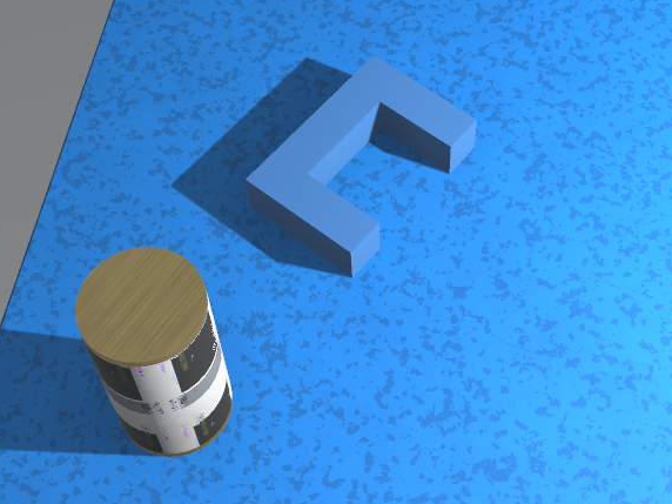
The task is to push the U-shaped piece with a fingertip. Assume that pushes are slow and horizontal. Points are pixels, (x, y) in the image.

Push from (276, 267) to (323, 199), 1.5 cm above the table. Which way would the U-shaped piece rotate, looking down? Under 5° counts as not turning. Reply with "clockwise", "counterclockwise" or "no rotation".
no rotation

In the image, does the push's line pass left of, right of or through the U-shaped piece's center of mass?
Through it

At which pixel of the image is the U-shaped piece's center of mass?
(353, 156)

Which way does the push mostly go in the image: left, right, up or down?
up
